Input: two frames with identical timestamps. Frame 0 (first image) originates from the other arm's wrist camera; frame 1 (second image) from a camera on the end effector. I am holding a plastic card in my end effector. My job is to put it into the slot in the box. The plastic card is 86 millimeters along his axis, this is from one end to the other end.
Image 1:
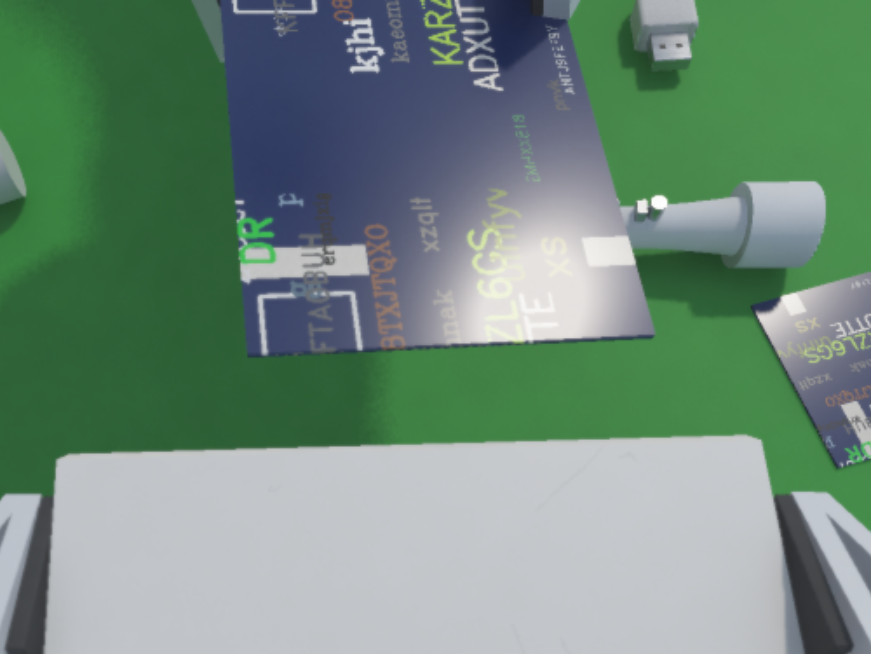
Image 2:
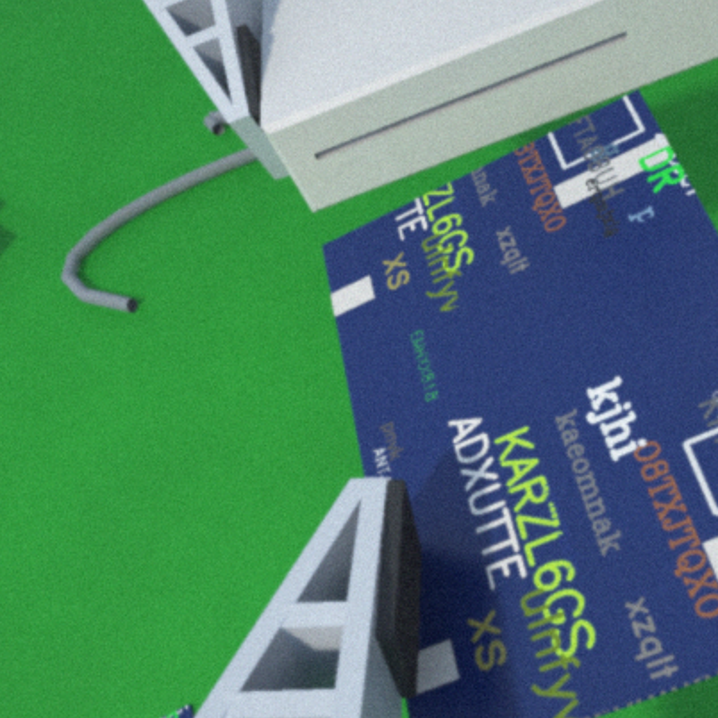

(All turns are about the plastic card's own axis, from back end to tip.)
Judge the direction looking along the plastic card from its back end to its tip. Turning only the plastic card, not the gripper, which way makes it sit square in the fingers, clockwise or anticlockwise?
Clockwise

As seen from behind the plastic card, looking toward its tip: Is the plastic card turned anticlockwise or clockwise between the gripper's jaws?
Anticlockwise

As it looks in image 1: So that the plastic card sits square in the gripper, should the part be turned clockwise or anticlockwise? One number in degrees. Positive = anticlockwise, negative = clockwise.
18

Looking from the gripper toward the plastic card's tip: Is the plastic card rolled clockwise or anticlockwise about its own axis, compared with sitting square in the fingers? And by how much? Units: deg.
18° anticlockwise
